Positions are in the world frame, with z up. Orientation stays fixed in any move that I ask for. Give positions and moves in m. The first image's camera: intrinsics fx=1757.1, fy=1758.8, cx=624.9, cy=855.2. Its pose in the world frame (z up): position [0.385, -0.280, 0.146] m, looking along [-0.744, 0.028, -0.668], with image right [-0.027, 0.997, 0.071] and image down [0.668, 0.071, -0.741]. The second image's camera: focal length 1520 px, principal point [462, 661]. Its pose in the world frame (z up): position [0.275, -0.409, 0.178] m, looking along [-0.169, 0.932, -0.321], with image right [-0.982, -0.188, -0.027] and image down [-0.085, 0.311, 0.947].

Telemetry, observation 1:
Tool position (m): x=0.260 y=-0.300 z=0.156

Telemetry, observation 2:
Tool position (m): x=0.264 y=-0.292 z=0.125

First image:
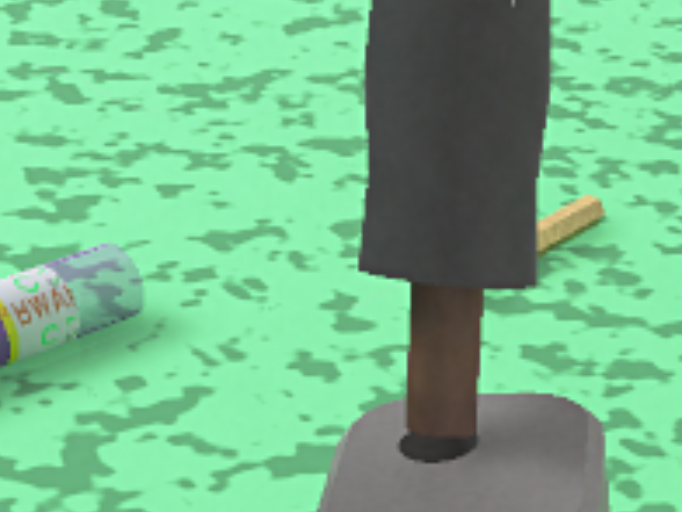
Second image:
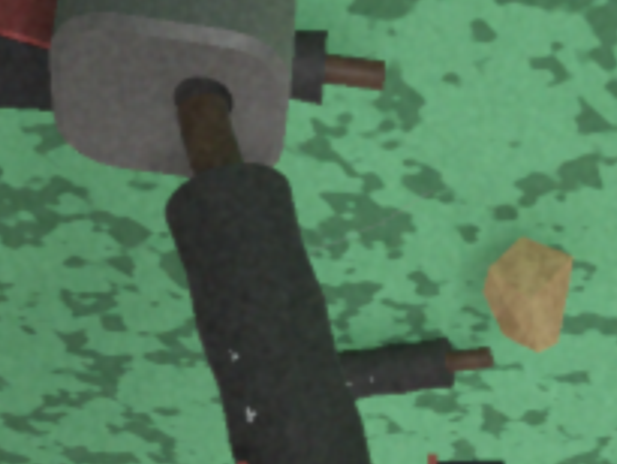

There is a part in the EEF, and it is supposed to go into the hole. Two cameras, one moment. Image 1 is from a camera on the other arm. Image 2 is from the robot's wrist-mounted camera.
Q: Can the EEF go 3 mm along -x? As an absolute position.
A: x=0.261 y=-0.292 z=0.125
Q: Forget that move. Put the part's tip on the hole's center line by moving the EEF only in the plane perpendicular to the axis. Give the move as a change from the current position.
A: x=0.000 y=0.000 z=0.000
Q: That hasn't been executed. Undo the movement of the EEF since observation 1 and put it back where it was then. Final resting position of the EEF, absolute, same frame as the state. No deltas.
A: x=0.260 y=-0.300 z=0.156
